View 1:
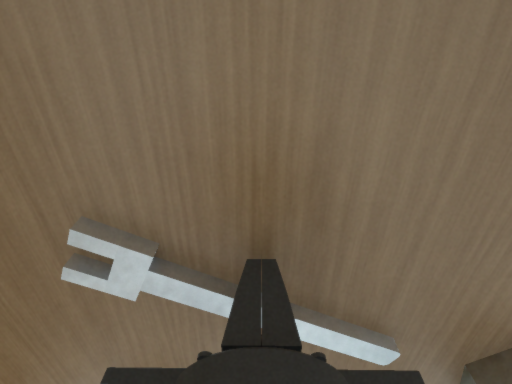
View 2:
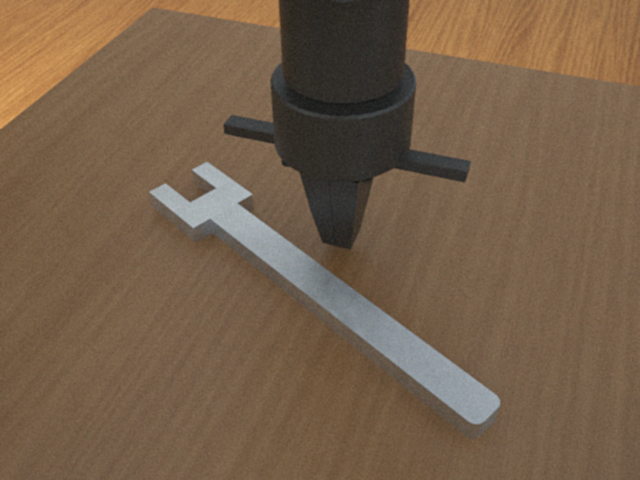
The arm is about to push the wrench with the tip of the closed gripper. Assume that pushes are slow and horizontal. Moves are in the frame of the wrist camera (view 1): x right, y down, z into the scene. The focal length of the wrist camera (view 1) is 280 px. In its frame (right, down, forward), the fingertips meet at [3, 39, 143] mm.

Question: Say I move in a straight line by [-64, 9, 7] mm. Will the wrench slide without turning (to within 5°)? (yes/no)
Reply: no

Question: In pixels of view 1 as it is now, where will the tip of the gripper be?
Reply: [140, 281]

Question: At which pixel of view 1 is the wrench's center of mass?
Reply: [238, 302]

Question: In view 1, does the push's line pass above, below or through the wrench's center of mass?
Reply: Above it
